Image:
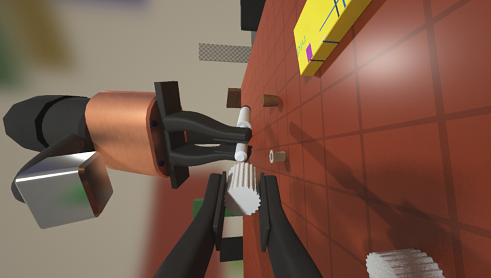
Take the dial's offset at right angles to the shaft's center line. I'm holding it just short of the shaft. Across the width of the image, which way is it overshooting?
To the right.

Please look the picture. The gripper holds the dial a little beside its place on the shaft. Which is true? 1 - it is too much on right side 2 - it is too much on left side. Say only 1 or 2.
1
